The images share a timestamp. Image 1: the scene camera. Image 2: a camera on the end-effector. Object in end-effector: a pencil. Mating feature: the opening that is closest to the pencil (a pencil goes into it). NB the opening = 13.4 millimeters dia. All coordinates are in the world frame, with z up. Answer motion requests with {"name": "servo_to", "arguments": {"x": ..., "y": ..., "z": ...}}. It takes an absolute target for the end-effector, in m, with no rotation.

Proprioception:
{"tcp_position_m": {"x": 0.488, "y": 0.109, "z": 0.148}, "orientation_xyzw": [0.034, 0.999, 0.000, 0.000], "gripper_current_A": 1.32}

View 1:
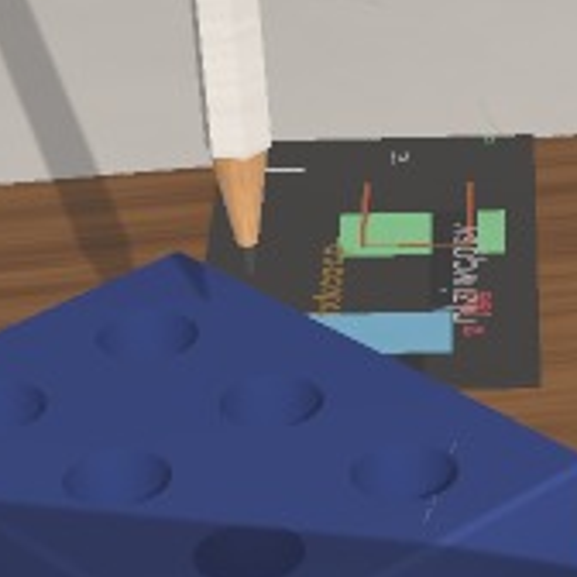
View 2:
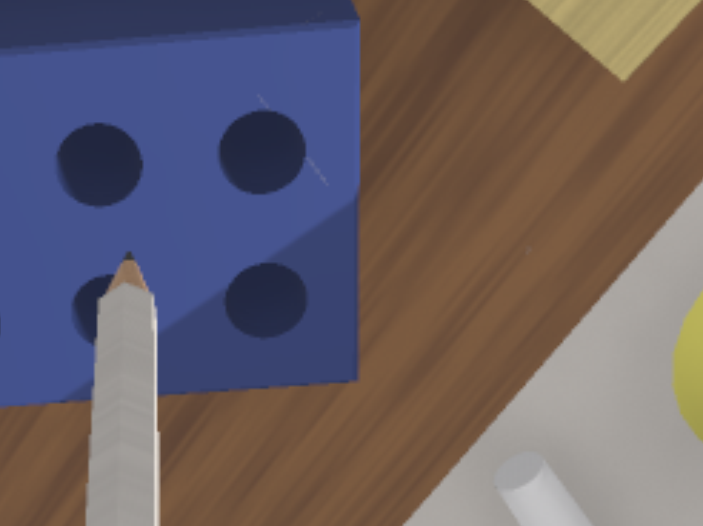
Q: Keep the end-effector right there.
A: {"name": "servo_to", "arguments": {"x": 0.488, "y": 0.109, "z": 0.148}}
